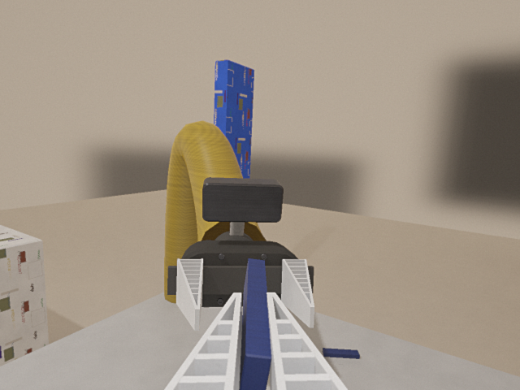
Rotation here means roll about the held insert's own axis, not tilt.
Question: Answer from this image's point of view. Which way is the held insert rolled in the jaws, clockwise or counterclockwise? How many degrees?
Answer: 9 degrees clockwise
